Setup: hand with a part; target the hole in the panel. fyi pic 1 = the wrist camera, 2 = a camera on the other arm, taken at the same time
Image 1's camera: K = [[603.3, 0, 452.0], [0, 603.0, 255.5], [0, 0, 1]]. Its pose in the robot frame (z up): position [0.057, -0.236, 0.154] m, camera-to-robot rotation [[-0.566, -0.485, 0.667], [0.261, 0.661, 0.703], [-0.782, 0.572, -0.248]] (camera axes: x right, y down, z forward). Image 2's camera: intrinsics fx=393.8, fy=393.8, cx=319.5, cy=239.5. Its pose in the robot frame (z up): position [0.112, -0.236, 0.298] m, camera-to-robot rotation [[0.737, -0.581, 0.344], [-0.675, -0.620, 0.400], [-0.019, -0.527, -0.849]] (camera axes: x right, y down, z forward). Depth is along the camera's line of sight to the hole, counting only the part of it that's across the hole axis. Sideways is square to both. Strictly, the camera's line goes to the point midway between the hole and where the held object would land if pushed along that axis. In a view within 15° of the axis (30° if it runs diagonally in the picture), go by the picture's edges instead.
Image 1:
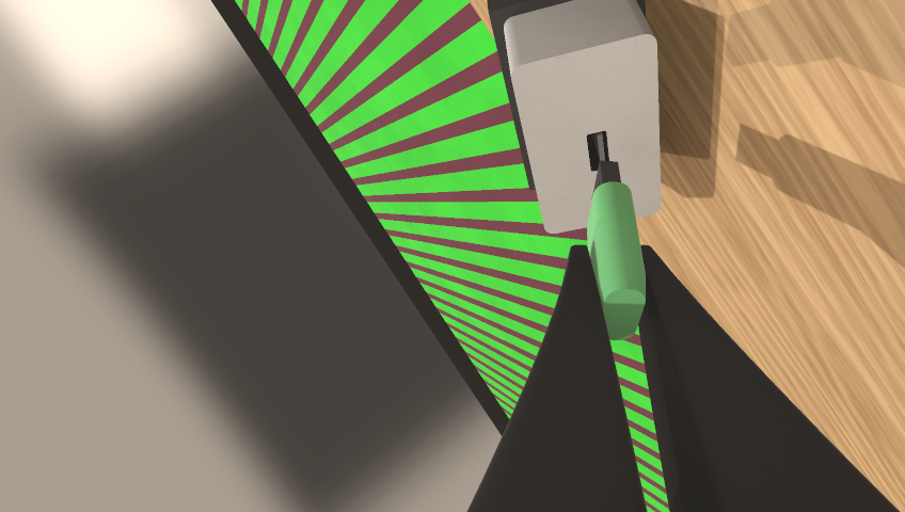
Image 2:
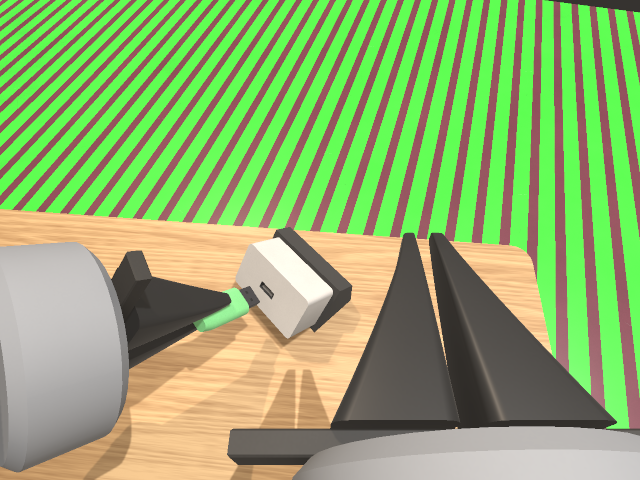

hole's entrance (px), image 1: [598, 151]
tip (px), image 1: [604, 180]
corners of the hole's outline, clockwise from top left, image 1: [586, 134], [606, 130], [610, 167], [591, 171]
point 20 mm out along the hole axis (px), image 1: [613, 201]
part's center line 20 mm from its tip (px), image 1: [610, 232]
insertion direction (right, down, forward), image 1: [-0.01, -0.73, 0.69]
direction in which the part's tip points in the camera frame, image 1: [0.11, -0.68, 0.72]
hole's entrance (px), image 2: [266, 290]
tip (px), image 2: [253, 295]
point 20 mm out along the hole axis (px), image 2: [242, 299]
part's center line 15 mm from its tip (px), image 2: [236, 302]
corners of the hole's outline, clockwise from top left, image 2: [262, 280], [274, 294], [271, 299], [259, 286]
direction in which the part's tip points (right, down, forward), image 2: [0.51, -0.14, 0.85]
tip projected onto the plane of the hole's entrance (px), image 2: [267, 290]
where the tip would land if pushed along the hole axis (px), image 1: [595, 150]
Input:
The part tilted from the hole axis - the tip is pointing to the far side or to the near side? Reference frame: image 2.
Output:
far side
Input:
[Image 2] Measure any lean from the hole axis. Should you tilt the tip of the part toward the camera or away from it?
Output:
toward
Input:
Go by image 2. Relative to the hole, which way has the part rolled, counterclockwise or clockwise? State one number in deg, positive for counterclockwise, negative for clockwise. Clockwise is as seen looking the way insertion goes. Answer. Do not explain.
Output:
-15
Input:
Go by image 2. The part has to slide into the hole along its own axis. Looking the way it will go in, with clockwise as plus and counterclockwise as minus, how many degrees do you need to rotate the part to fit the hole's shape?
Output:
-15°
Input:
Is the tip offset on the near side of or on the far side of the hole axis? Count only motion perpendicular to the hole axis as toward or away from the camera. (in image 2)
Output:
near side
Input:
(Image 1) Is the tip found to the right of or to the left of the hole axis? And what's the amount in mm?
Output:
left, 0.5 mm
